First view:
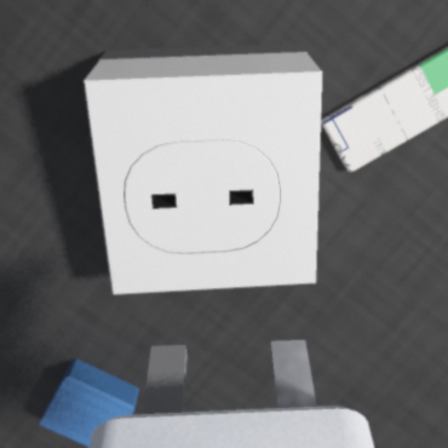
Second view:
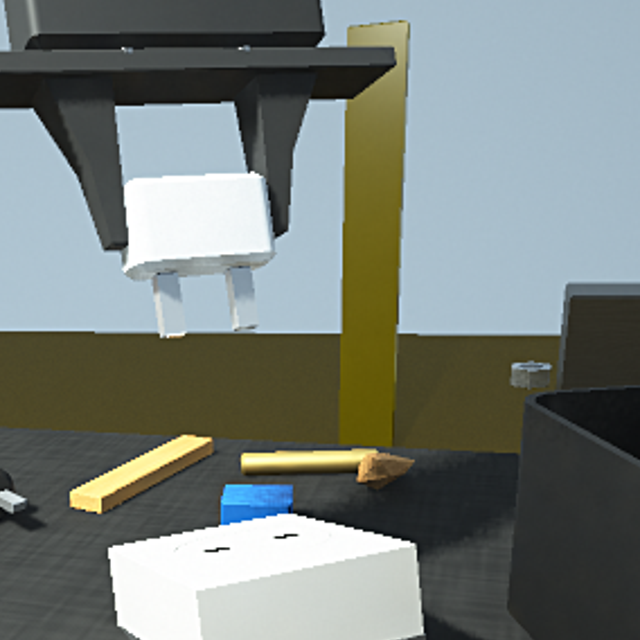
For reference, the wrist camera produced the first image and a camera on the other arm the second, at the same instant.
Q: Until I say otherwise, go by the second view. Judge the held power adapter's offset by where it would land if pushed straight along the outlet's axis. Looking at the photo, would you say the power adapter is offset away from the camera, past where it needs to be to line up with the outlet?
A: No
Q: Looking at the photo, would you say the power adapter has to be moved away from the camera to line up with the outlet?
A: Yes
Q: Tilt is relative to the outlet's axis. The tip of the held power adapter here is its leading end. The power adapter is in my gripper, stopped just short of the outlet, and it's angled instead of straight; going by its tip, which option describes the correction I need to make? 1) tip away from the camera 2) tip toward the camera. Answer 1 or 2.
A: 1
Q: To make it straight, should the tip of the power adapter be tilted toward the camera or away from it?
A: The tip should be tilted 7° away from the camera.
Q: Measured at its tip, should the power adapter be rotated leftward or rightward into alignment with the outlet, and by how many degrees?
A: Leftward, 2°
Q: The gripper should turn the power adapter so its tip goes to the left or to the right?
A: So the tip goes to the left.
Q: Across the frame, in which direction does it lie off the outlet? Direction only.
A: left
